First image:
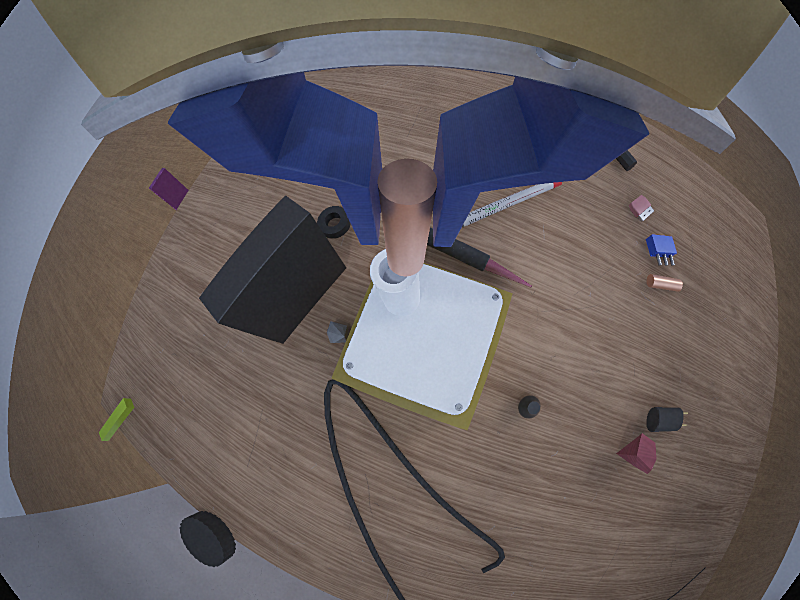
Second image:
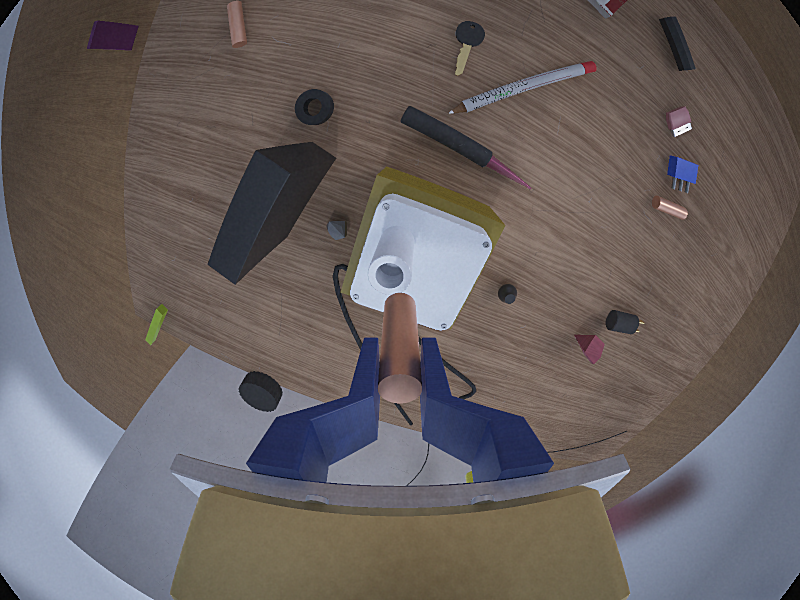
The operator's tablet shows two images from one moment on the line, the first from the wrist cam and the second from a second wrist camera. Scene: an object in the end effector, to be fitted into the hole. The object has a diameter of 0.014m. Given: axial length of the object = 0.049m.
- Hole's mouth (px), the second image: (389, 276)
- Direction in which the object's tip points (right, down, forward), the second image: [0.00, -0.52, 0.85]
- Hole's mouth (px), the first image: (393, 269)
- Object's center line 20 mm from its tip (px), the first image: (406, 235)
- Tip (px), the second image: (399, 306)
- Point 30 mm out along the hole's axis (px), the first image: (385, 239)
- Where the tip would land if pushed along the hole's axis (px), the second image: (403, 283)
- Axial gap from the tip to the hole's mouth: 21.4 mm
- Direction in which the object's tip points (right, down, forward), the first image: [0.01, 0.26, 0.97]
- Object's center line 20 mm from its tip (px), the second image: (399, 334)
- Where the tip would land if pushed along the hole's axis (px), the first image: (408, 277)
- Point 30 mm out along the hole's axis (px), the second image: (382, 308)
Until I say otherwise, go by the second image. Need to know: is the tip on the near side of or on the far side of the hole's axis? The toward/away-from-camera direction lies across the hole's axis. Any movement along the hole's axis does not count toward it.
Far side
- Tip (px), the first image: (405, 259)
